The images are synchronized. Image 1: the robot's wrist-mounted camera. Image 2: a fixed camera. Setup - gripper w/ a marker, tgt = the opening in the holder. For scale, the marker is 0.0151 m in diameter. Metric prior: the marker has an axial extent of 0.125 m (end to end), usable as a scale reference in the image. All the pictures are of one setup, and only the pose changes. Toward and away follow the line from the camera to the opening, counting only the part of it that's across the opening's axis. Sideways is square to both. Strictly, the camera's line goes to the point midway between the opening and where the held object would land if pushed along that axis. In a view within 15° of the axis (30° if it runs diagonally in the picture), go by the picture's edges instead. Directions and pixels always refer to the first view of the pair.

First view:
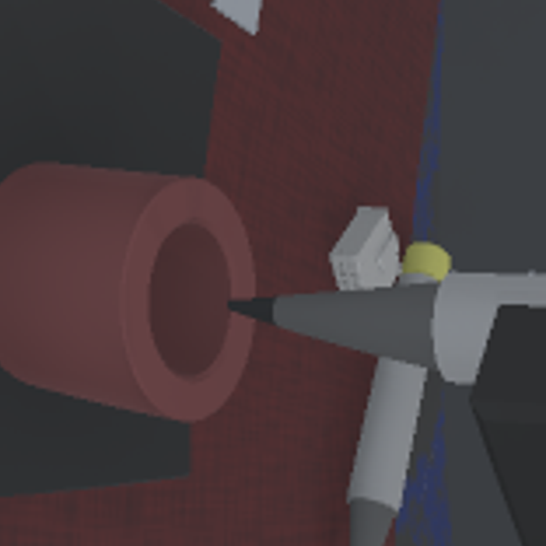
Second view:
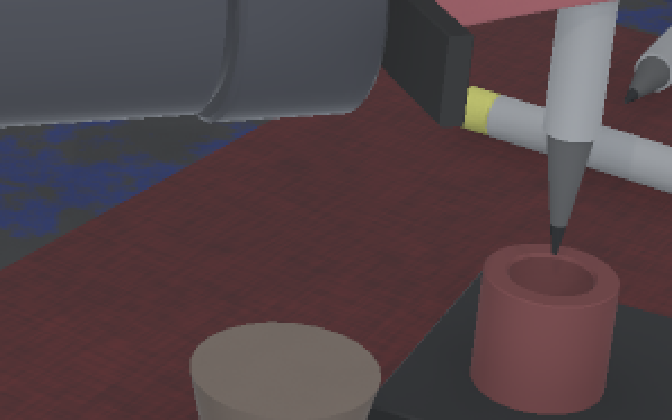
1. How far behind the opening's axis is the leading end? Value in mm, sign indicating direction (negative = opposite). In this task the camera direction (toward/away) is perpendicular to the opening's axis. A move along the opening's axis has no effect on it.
0.0

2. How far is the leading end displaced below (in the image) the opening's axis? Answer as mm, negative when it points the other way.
0.0
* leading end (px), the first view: (229, 305)
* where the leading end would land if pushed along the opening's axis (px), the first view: (196, 300)

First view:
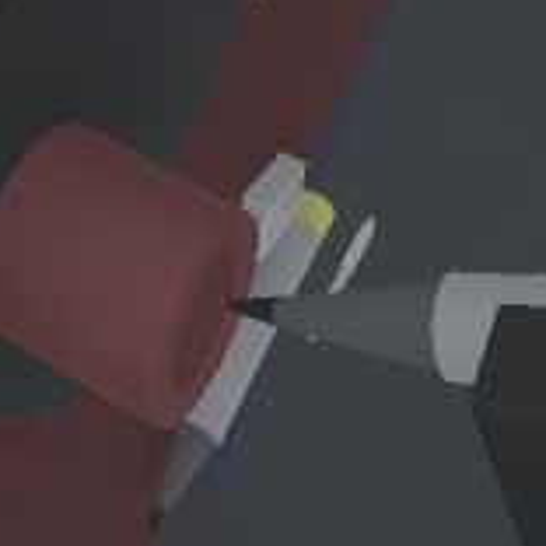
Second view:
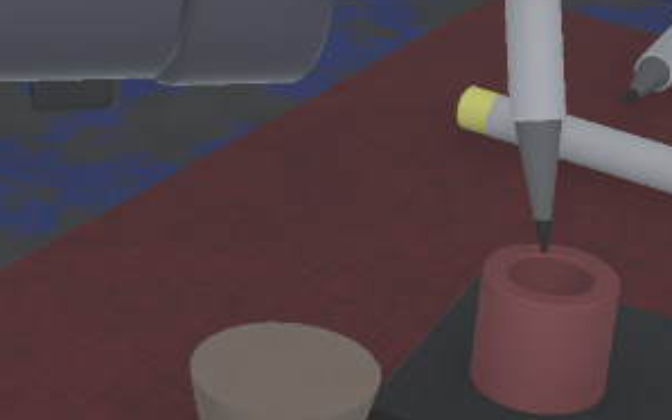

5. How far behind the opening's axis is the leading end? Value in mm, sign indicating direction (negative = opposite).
-4.6

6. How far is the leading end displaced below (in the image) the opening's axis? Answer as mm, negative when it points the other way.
-3.8
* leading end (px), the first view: (229, 305)
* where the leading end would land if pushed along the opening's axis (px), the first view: (211, 295)

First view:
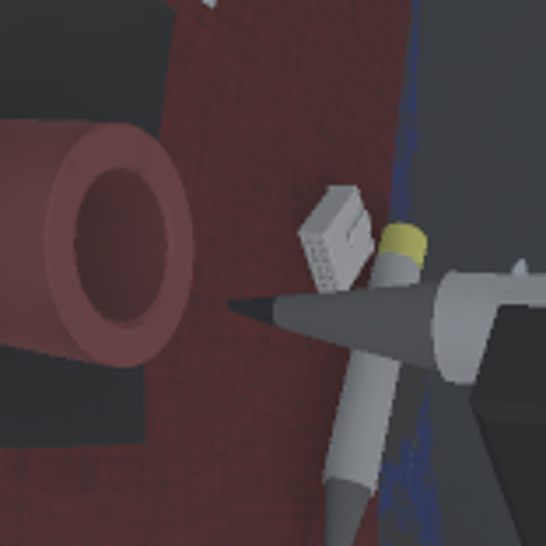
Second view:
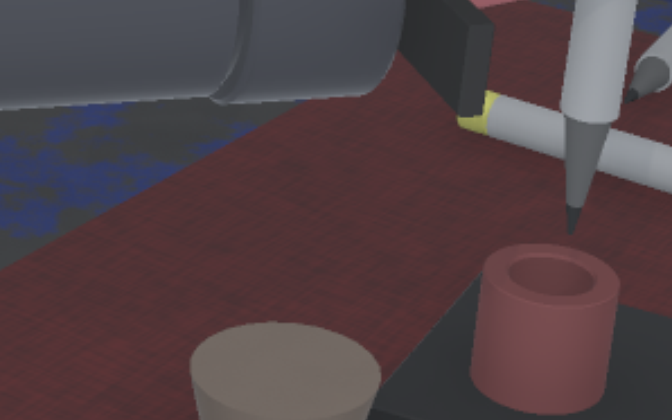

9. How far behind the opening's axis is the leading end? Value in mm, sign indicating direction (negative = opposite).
+4.9

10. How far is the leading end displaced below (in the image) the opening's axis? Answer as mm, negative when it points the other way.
+7.3
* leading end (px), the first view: (229, 305)
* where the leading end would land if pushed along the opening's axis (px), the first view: (145, 296)

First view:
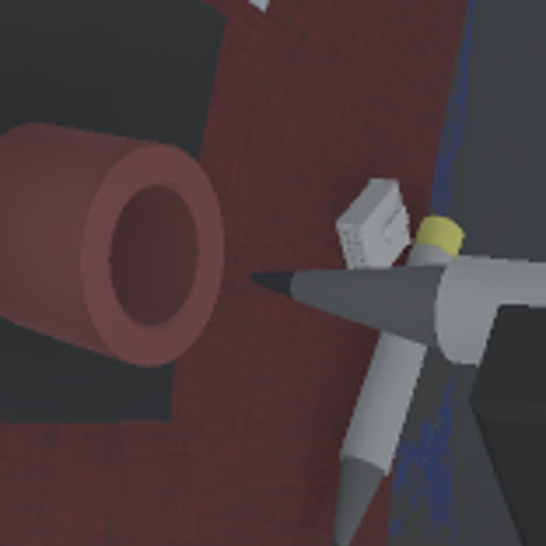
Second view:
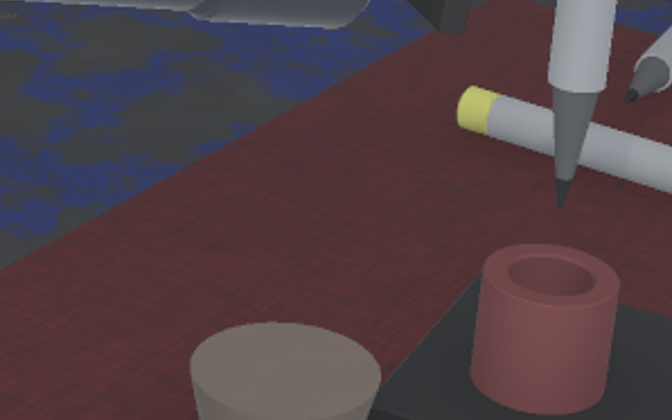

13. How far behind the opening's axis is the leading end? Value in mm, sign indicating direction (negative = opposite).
-0.1

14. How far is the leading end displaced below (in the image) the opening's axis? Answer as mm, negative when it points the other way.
+0.1
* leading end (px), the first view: (252, 277)
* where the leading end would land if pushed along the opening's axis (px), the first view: (159, 257)
